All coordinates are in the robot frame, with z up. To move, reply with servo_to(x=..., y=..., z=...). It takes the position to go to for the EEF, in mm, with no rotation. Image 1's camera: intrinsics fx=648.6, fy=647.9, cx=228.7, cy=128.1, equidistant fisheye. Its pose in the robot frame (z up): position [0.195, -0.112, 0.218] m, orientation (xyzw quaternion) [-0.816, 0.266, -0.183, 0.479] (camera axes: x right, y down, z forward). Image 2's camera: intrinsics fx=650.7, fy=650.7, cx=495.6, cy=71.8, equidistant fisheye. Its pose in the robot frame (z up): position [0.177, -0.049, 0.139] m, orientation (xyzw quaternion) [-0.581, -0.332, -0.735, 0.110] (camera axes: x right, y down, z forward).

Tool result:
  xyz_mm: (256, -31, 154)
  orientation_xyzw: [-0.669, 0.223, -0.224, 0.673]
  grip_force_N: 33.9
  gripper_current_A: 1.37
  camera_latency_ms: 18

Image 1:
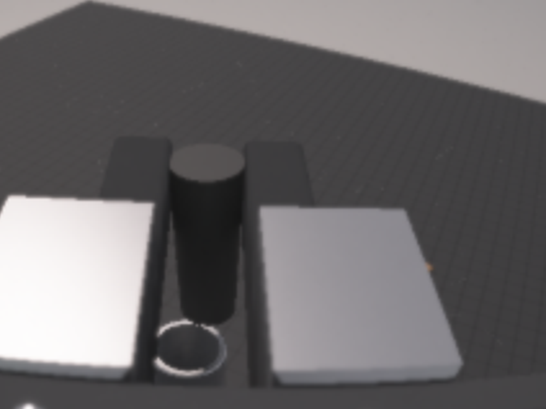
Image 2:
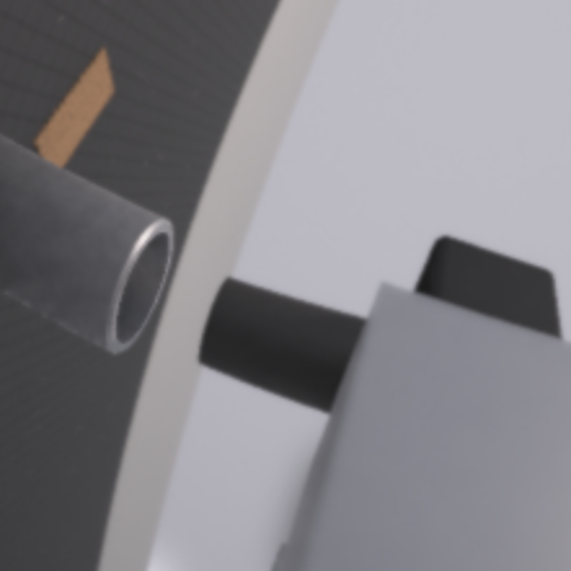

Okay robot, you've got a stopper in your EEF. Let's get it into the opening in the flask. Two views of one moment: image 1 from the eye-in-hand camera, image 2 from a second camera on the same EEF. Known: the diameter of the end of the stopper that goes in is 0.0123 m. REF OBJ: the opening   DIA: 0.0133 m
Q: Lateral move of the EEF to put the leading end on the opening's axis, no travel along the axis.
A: servo_to(x=250, y=-32, z=154)
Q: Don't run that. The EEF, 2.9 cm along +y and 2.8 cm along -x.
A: servo_to(x=228, y=-2, z=154)
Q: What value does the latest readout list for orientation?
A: [-0.669, 0.223, -0.224, 0.673]
